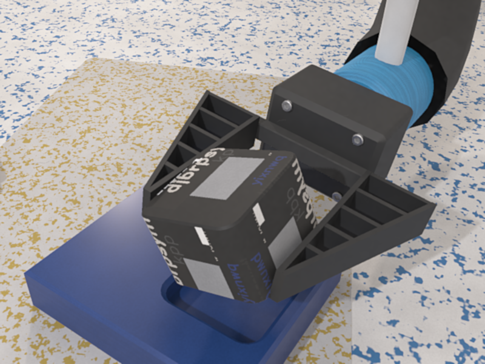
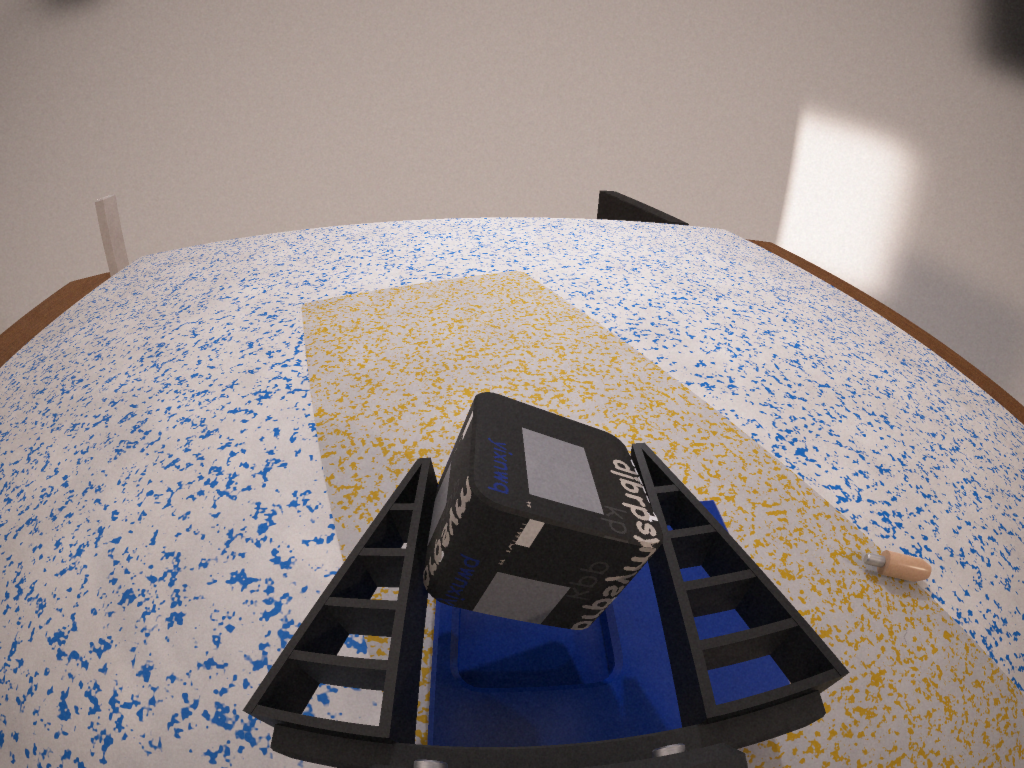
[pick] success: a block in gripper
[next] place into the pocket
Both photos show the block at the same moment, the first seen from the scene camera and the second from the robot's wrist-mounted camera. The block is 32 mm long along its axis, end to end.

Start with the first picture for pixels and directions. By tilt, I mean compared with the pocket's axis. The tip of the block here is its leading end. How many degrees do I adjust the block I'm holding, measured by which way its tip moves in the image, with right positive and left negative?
-21°
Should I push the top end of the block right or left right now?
Right
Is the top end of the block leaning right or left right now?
Left
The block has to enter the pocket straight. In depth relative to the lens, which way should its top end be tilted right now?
Toward the lens
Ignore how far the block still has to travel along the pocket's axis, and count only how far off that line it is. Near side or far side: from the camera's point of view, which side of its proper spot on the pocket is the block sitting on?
Near side
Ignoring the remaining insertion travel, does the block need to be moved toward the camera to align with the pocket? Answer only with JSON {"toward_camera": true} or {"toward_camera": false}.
{"toward_camera": false}
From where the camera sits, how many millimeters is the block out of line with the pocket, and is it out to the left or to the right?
4 mm, to the right
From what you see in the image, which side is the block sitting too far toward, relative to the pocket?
The right
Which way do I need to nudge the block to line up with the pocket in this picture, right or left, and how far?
Left, 4 mm
